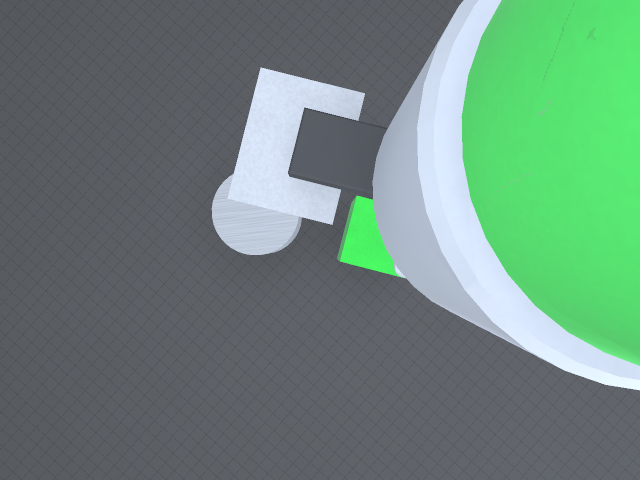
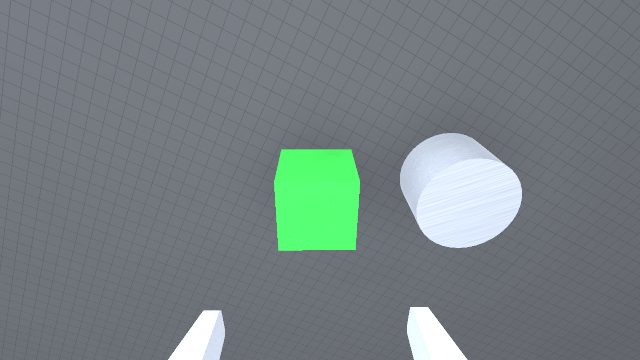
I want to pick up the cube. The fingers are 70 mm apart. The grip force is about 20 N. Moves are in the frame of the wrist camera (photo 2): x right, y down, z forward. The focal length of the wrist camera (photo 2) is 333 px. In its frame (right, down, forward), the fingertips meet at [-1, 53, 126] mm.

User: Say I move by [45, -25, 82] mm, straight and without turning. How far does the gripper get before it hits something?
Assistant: About 67 mm

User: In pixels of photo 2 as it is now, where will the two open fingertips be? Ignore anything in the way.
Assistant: [334, 224] and [446, 223]
